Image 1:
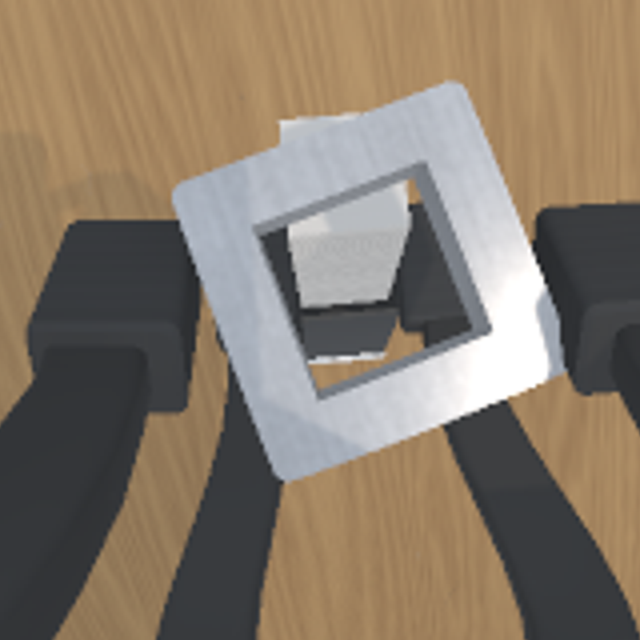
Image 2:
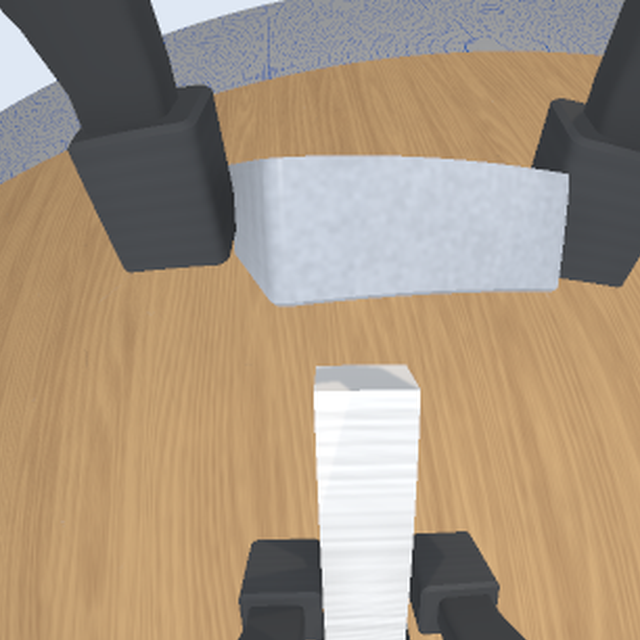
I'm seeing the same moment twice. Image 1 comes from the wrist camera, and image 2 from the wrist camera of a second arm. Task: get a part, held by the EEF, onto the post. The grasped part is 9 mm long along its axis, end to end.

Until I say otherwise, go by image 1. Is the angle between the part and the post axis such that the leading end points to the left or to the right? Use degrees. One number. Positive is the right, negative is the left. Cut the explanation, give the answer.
-1
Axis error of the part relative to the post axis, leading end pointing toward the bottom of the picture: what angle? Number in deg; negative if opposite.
-9
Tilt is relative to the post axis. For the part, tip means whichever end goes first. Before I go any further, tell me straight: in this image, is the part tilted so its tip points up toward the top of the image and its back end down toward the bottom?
Yes
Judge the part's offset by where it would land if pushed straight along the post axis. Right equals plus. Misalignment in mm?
1.5 mm
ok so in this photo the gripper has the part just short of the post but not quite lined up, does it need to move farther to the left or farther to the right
farther to the left
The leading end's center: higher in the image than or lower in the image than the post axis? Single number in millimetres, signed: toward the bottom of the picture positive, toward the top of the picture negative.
13.4
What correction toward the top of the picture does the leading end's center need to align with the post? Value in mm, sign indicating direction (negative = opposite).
13.4
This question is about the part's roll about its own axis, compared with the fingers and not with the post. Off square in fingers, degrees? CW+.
-19°
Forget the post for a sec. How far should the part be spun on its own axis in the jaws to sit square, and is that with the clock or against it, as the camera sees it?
19 degrees with the clock
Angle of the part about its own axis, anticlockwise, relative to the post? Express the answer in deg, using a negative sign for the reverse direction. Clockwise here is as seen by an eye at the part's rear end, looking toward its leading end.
16
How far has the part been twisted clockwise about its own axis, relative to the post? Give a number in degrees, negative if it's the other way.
-16
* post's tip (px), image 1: (343, 171)
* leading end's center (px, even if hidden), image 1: (366, 283)
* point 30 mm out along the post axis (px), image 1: (347, 38)
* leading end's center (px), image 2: (377, 263)
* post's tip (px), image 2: (364, 376)
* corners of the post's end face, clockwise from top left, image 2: (316, 366), (405, 364), (420, 389), (313, 391)
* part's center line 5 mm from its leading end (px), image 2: (378, 206)
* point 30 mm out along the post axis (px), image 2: (360, 120)
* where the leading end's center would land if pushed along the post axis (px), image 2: (377, 413)
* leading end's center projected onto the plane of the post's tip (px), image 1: (361, 311)
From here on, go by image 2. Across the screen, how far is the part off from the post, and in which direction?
1.4 mm to the right
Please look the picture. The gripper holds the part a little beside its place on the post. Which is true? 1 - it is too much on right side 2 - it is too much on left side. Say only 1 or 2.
1
